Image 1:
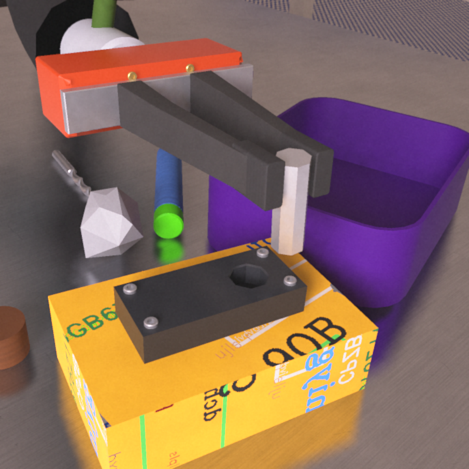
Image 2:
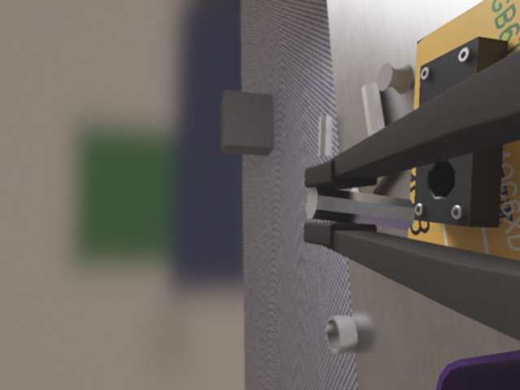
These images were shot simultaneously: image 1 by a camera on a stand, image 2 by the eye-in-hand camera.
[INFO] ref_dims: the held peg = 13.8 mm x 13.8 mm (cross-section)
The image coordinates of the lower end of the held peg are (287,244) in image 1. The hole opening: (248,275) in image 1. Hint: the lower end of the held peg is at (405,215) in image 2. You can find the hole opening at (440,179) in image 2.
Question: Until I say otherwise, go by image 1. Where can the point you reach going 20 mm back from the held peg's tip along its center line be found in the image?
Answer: (290,207)
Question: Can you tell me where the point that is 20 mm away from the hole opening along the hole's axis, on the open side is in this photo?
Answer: (251,237)
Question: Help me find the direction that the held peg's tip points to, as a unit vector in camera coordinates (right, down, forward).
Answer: [0.00, 0.78, 0.62]
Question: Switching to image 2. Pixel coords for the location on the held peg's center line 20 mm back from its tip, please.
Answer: (363,209)
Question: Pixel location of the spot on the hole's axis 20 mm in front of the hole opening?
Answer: (400,177)
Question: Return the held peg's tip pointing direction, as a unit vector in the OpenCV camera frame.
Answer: [0.98, 0.13, 0.15]
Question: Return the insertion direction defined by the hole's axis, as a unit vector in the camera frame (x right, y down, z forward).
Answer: [0.98, 0.03, 0.21]
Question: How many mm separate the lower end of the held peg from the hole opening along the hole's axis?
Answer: 14.2 mm
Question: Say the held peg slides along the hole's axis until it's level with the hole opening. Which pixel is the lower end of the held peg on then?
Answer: (433,215)
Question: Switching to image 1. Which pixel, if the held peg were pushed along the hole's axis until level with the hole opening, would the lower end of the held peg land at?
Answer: (284,270)
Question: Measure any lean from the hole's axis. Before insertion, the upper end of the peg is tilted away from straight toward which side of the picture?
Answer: Left
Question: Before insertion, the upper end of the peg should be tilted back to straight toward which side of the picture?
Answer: Right
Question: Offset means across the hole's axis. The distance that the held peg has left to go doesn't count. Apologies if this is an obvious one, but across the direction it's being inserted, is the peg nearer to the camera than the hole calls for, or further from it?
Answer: further
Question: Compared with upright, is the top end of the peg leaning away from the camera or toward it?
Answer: toward
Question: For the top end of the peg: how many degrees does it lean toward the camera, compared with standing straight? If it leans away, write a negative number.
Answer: +6°
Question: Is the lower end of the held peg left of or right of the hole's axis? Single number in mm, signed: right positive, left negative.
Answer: 15.7
